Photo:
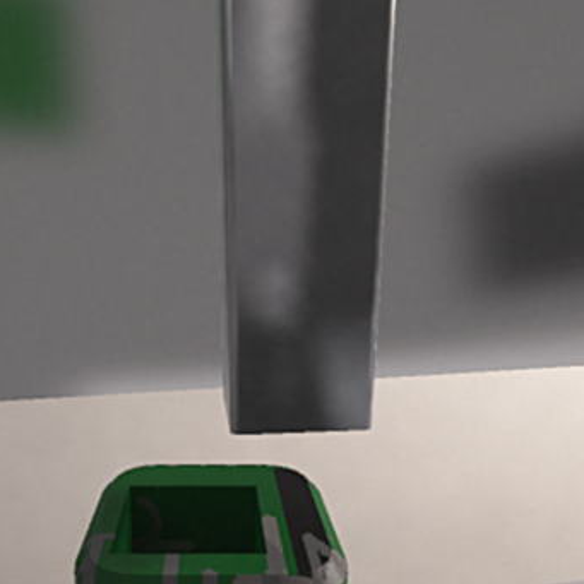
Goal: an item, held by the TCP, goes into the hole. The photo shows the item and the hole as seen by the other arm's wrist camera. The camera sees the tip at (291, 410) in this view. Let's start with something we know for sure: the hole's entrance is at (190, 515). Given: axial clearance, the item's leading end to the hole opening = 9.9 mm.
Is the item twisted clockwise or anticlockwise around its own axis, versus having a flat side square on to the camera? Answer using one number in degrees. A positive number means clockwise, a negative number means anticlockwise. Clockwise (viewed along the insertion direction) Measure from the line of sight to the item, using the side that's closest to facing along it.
-9
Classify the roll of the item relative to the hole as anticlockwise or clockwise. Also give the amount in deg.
Anticlockwise, 2°
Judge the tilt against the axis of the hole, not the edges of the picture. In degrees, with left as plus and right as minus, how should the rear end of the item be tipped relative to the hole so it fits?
-2°
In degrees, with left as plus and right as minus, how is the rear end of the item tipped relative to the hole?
+2°
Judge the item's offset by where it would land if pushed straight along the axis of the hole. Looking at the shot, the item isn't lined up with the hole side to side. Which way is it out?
Right
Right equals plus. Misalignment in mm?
11.1 mm
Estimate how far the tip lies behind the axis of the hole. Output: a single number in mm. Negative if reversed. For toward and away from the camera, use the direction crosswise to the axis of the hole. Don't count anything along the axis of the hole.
7.5
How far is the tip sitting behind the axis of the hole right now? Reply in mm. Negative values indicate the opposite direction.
7.5
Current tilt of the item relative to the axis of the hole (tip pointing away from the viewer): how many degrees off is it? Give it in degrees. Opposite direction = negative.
0
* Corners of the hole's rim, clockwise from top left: (129, 485), (256, 485), (267, 553), (108, 553)
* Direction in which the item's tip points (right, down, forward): [0.03, 0.95, 0.31]
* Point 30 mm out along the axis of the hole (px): (187, 230)
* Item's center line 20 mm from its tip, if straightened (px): (298, 229)
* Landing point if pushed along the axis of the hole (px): (287, 488)
